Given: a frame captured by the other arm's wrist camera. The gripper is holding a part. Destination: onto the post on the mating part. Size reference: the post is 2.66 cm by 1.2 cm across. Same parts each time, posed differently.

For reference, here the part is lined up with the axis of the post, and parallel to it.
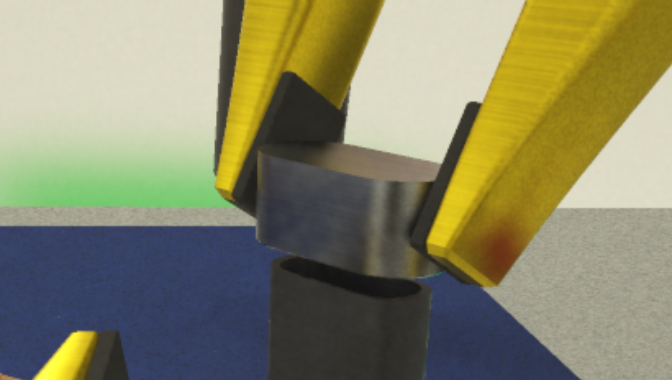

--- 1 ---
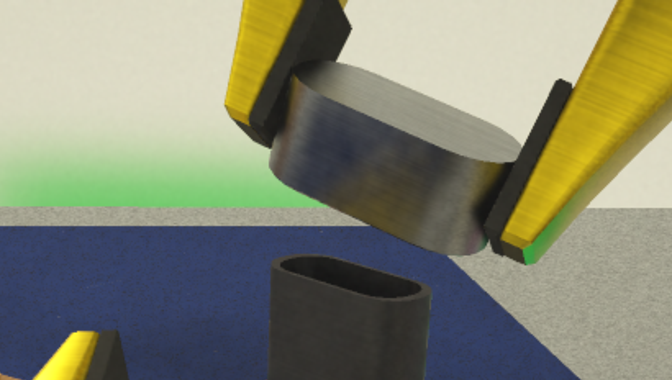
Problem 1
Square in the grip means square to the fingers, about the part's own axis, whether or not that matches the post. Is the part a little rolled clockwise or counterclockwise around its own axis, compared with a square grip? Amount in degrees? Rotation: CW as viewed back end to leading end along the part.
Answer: 0.0 degrees

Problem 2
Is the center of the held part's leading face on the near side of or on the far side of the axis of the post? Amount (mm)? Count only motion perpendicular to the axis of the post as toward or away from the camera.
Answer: 9.7 mm to the near side

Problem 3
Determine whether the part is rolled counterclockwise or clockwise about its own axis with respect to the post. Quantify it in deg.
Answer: 19.4 degrees counterclockwise

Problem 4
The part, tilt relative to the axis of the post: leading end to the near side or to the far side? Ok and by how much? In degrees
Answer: 10.3 degrees to the far side

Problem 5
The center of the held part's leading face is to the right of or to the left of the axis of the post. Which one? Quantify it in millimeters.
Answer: 3.3 mm right

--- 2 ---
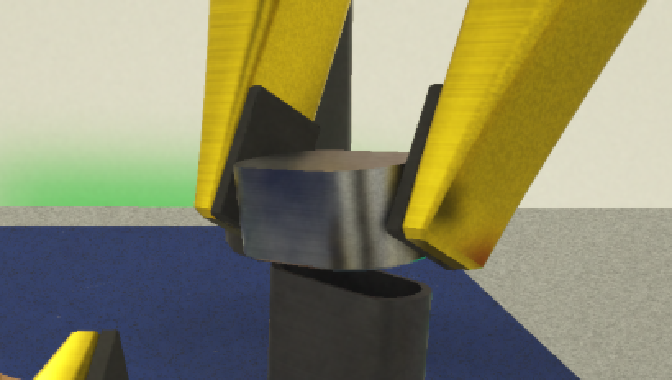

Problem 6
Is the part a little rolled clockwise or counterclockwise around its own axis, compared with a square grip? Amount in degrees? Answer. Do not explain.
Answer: 6.5 degrees clockwise

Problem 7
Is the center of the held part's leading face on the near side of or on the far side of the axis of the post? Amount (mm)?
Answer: 1.6 mm to the near side

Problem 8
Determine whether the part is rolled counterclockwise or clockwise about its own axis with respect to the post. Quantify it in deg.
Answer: 6.5 degrees clockwise

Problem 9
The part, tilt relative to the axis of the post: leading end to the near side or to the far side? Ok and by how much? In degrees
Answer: 3.7 degrees to the near side

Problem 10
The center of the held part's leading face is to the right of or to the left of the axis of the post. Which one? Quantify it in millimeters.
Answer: 2.2 mm left
